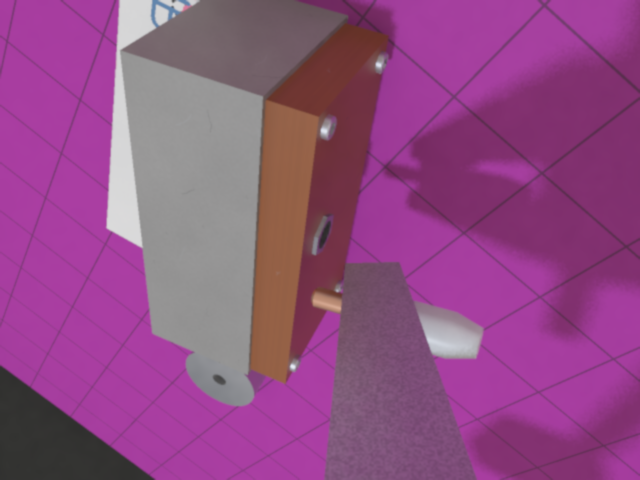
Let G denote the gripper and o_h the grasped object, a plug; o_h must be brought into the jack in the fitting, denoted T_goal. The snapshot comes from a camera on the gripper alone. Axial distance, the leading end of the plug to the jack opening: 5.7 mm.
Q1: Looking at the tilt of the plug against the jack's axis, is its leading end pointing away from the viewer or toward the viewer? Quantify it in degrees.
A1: 7° away
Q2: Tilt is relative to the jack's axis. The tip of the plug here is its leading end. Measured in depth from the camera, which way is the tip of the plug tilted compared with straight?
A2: Away from the camera
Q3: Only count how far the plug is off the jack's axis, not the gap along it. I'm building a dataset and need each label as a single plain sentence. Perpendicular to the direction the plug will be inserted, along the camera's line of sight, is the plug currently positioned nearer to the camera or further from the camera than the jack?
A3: It is positioned nearer to the camera.
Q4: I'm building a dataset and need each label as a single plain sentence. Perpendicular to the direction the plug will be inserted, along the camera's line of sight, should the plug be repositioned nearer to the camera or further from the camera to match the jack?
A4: It should be repositioned further from the camera.
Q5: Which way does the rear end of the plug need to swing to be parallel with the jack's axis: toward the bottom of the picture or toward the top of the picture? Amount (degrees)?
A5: 6° down
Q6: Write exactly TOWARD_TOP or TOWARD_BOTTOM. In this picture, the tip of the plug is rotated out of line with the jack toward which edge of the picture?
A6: TOWARD_BOTTOM
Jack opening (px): (324, 234)
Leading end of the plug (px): (314, 295)
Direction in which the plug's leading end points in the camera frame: [-0.92, -0.23, 0.33]
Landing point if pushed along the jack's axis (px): (294, 288)
